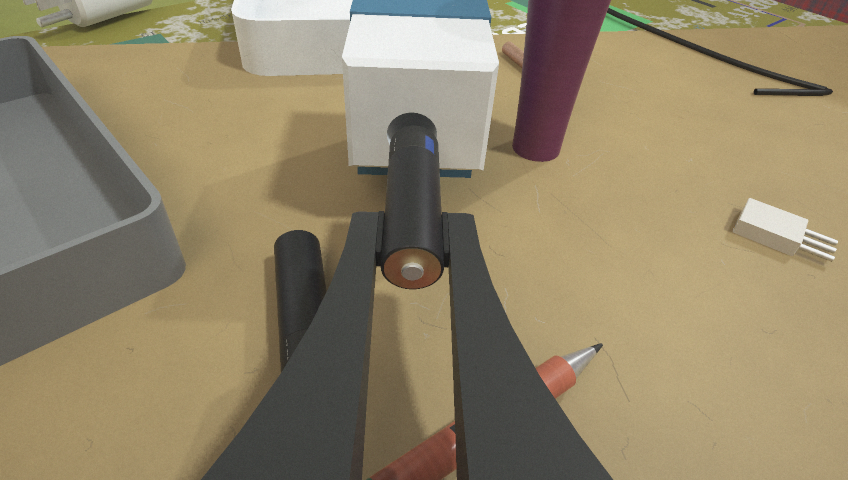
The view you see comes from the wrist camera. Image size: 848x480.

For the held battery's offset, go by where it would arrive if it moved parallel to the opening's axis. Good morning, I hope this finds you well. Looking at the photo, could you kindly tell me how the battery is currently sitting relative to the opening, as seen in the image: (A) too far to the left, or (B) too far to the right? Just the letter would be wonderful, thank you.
B

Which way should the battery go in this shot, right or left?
It should go left.
